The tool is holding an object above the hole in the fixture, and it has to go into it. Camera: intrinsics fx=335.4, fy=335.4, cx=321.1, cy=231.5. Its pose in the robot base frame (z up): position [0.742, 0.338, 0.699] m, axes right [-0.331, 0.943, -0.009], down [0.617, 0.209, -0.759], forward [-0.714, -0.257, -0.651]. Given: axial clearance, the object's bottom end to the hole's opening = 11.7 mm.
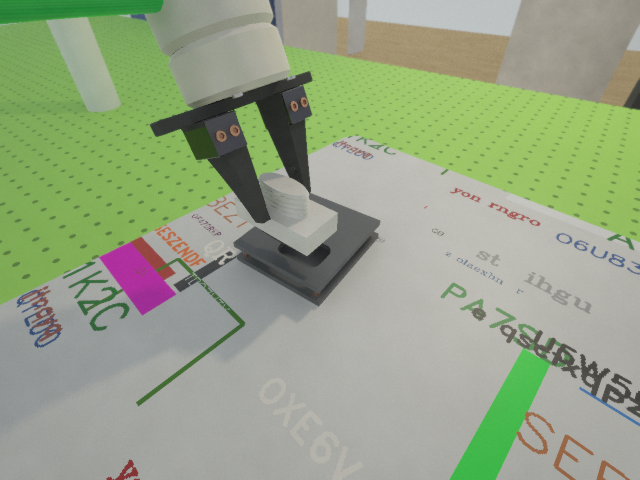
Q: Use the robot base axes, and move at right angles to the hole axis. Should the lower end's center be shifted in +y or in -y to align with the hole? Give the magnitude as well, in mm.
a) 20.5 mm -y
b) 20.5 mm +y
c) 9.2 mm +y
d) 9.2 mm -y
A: c
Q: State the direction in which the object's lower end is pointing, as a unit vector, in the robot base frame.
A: [0.00, -0.02, -1.00]
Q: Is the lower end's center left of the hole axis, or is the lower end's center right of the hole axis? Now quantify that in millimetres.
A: Left, 10.7 mm
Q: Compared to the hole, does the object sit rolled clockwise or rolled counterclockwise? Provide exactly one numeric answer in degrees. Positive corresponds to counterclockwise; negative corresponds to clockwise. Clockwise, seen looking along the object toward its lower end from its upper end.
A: -3.1
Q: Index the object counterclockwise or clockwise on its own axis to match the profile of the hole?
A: Counterclockwise
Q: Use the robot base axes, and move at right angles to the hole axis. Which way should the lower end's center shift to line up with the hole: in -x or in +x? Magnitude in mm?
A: -x, 5.4 mm
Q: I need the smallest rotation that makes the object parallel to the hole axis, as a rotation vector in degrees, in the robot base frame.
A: [1, 0, 0]
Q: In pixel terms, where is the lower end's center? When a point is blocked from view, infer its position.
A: (287, 238)
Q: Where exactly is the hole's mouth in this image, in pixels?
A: (304, 249)
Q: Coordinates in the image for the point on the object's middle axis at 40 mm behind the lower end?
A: (283, 186)
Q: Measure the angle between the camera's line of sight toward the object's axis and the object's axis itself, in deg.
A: 48.2°
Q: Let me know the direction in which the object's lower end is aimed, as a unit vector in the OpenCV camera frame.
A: [-0.01, 0.76, 0.65]
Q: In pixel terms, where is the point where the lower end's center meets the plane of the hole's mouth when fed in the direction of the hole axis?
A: (288, 251)
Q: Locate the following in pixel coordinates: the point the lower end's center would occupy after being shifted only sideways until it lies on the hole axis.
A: (303, 236)
